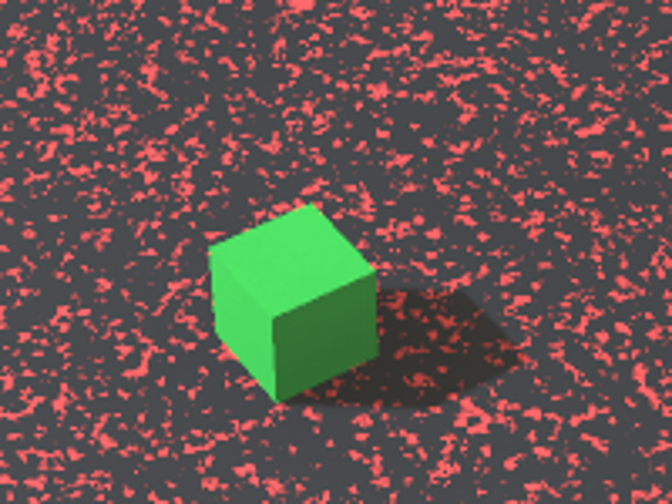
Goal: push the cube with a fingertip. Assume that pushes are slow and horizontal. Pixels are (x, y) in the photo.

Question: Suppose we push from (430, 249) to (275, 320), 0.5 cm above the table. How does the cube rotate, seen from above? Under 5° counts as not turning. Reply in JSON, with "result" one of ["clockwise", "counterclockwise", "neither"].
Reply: {"result": "counterclockwise"}
